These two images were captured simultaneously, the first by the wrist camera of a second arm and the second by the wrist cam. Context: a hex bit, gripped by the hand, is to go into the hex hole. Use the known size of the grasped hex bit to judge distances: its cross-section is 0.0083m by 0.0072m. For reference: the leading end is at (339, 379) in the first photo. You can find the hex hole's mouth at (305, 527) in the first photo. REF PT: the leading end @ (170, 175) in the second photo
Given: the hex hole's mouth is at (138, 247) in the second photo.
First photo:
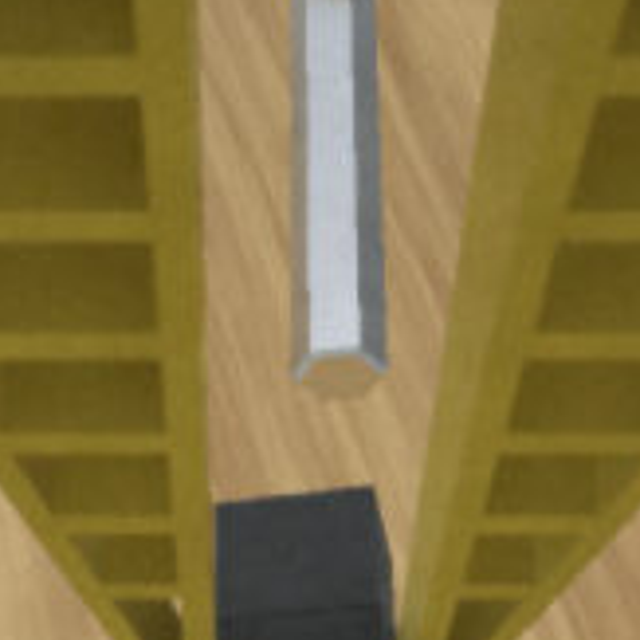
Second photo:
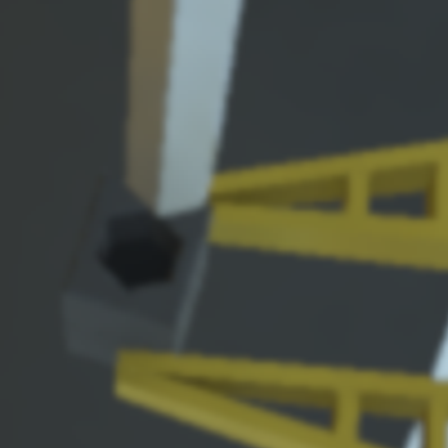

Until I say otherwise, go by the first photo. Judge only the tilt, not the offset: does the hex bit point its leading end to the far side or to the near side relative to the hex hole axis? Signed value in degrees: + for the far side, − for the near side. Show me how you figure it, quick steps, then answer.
Leading end at (339, 379)
30 mm back along its center line: (334, 115)
If it were straight, that would be at (329, 116)
The difference has a component of 1.0 px to the near side
At about 8.0 px/mm, that's 1.0 / 8.0 = 0.1 mm
Its back end leans asin(0.1 / 30) = 0° that way
So: 0

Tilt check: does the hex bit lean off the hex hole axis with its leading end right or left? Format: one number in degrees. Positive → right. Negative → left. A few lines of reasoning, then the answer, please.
Leading end at (339, 379)
30 mm back along its center line: (334, 115)
If it were straight, that would be at (329, 116)
The difference has a component of 5.1 px right
At about 10.72 px/mm, that's 5.1 / 10.72 = 0.5 mm
Its back end leans asin(0.5 / 30) = 1° that way, so its leading end points left
So: -1

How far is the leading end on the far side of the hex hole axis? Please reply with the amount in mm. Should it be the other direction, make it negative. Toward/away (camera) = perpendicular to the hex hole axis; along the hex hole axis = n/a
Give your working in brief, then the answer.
The first photo: leading end at (339, 379), hex hole at (305, 527)
The second photo: leading end at (170, 175), hex hole at (138, 247)
Let g be the gap along the axis, d the offset away from the first photo's camera, and s the offset to the right in the first photo
s ≈ 3.3 mm
In the first photo it looks 12.6 mm out along the axis: 0.86 g - 0.52 d + 0.01 s = 12.6
In the second photo it looks 2.6 mm across the axis (right is positive): -0.99 d + 0.12 s = 2.6
Solving: g = 13.3 mm, d = -2.2 mm
So: -2.2

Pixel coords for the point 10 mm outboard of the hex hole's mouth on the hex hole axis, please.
(303, 427)

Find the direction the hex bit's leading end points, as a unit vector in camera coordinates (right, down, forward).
[-0.01, 0.90, -0.44]

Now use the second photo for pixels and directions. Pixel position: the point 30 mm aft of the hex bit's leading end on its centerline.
(183, 44)

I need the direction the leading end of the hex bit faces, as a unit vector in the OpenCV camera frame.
[0.01, 0.45, 0.89]

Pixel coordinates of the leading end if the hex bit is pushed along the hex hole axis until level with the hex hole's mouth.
(166, 219)

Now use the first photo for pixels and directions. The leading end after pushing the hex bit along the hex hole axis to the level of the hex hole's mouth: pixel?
(344, 512)
